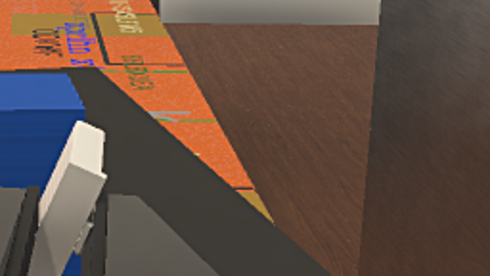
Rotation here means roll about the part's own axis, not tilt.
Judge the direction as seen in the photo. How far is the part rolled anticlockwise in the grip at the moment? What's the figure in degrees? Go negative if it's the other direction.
-21
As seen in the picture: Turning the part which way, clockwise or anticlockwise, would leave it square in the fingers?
Anticlockwise
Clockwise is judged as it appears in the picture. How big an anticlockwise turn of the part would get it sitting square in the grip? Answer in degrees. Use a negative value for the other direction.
21
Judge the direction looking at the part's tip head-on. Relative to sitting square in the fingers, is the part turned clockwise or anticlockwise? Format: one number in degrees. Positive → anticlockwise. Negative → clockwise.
21
